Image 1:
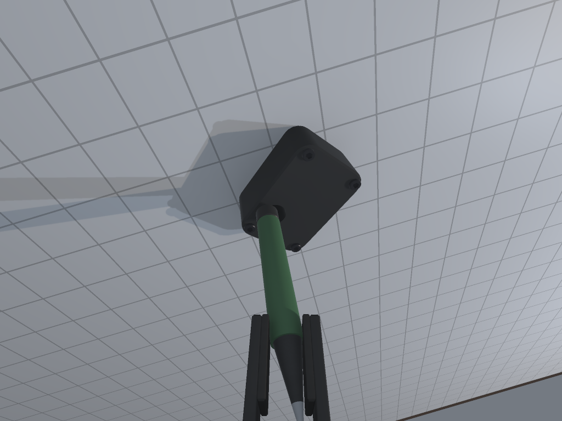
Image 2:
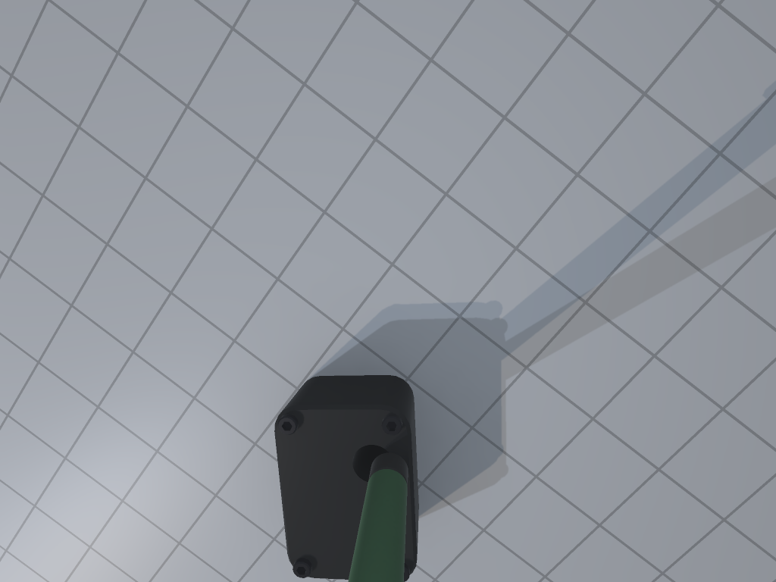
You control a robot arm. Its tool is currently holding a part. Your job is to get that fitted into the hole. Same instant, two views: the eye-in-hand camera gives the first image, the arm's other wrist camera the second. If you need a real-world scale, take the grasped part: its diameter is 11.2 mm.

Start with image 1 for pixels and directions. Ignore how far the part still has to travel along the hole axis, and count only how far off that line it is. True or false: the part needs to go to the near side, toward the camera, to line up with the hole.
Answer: False
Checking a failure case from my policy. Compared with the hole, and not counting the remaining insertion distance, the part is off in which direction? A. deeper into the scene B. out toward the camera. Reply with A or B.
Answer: B
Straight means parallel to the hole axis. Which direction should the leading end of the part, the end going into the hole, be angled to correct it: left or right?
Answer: left
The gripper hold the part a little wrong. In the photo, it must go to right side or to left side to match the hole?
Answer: Right side
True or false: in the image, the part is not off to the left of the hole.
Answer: False
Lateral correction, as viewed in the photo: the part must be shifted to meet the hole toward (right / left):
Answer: Right
